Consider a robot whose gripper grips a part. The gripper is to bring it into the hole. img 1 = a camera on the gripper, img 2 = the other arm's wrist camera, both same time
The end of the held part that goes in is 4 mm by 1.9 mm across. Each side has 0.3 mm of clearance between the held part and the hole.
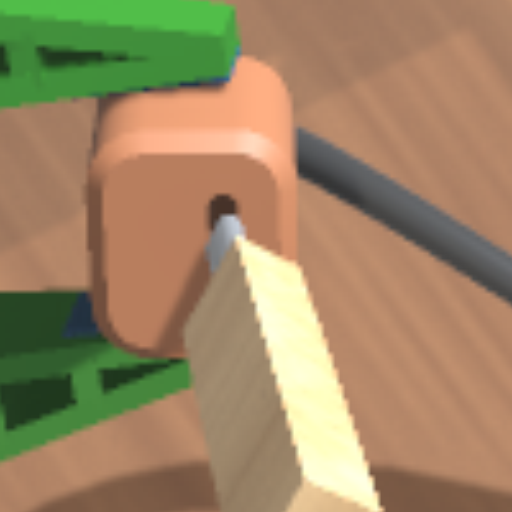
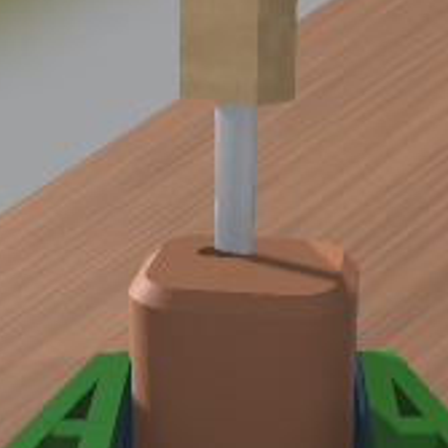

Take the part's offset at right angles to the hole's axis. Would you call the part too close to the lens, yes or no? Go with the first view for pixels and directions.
No
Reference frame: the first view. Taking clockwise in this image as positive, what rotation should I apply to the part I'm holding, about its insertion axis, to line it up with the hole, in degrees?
-30°
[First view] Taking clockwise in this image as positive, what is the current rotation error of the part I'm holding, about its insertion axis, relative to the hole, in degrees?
+30°
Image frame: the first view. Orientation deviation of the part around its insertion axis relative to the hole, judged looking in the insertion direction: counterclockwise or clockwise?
clockwise
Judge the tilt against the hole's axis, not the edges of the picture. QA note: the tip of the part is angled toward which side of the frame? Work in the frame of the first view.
Left
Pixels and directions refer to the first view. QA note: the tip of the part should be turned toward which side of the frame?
Right
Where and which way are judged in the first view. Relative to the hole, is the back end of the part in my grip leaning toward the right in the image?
Yes
